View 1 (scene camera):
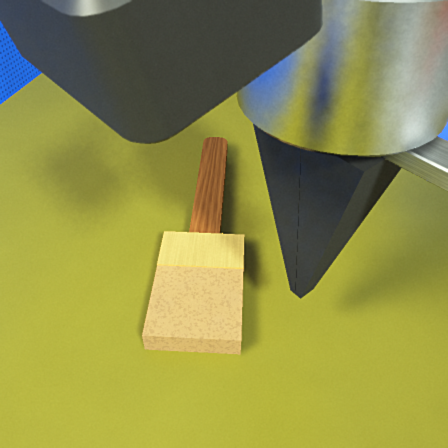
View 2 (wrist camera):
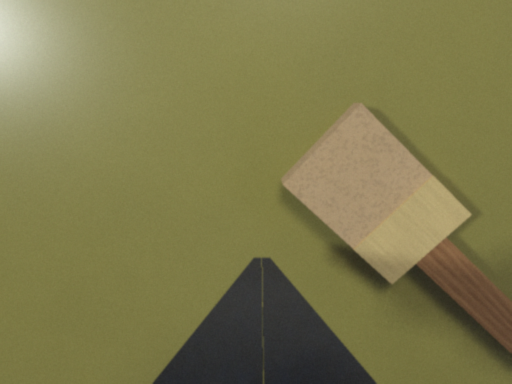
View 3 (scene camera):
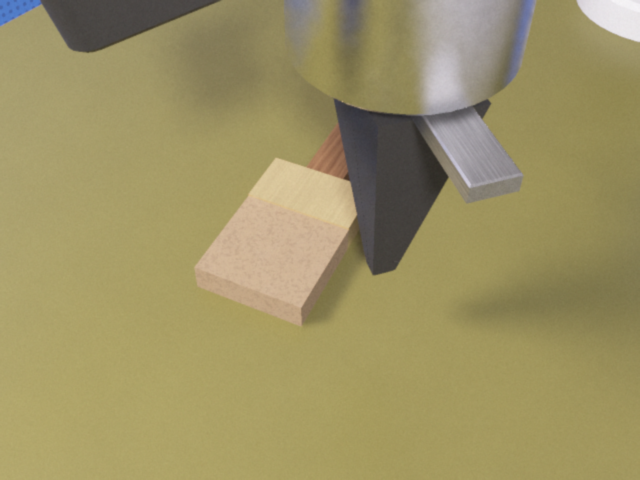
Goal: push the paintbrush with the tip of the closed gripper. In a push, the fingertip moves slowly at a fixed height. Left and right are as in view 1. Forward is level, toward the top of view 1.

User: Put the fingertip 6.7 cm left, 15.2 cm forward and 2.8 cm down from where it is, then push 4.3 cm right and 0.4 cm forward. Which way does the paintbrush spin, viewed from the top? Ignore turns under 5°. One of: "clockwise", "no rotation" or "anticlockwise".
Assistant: clockwise
